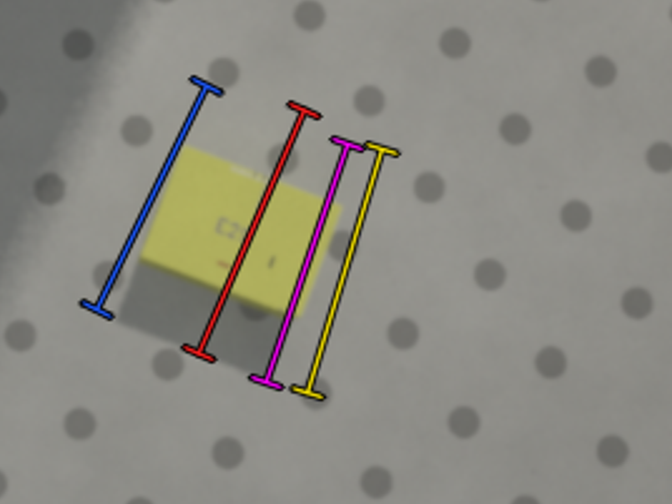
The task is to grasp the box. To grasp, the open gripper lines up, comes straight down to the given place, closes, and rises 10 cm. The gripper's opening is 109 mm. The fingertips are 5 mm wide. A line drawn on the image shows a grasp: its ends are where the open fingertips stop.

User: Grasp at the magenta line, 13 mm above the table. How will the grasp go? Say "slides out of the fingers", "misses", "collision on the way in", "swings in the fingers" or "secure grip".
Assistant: secure grip
